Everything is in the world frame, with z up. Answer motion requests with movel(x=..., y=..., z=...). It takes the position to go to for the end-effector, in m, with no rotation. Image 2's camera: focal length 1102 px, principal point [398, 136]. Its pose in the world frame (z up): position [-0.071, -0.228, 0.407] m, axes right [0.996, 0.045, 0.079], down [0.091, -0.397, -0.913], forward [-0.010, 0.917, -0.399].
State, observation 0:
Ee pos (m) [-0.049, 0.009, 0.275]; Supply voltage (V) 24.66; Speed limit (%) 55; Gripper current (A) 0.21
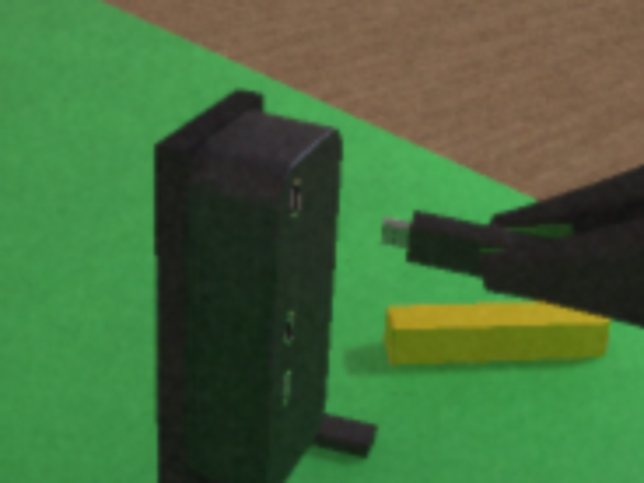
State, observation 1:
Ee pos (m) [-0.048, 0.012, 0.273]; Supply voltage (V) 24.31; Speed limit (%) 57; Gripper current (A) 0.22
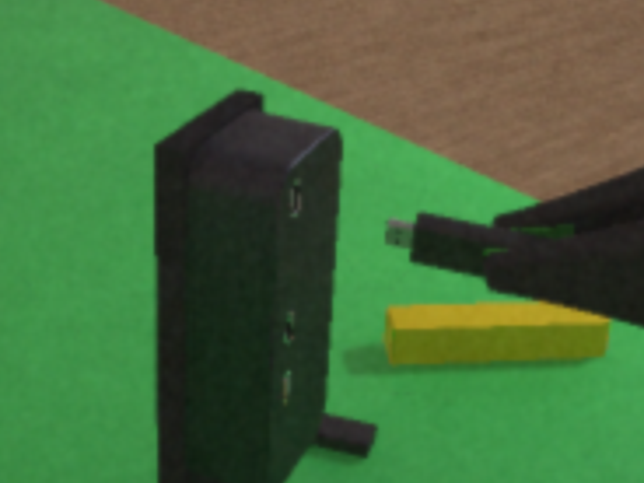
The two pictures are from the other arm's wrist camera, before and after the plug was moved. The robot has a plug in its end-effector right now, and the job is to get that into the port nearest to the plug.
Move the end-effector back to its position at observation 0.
movel(x=-0.049, y=0.009, z=0.275)
